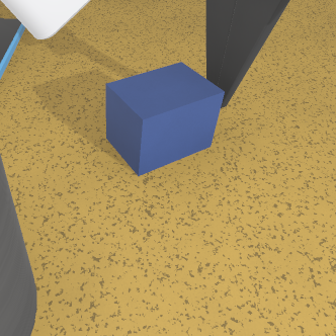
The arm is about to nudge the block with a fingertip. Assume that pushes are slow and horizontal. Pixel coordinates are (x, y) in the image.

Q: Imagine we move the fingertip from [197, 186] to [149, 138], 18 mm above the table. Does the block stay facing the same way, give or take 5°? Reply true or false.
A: false
